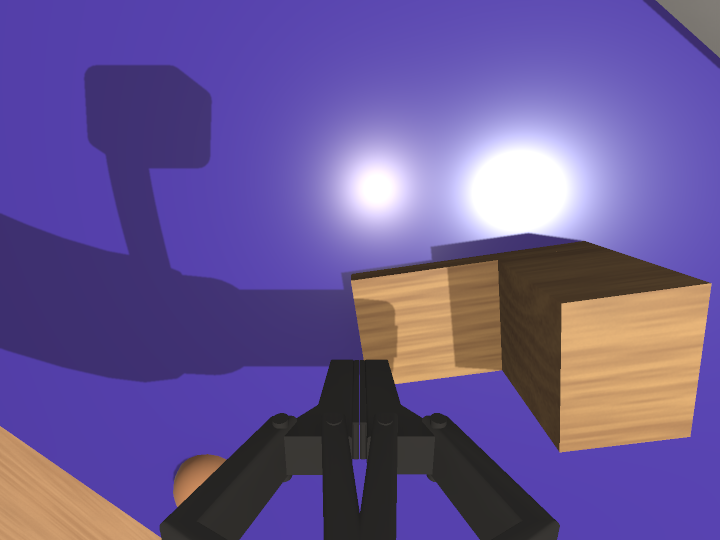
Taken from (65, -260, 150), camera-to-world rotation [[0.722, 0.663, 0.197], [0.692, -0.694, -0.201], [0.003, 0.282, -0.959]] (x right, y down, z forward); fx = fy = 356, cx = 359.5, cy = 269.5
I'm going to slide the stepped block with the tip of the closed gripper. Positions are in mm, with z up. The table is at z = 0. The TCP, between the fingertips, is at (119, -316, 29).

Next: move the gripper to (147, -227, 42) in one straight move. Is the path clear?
No.

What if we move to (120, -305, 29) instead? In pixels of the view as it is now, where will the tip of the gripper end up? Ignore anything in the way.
(380, 356)
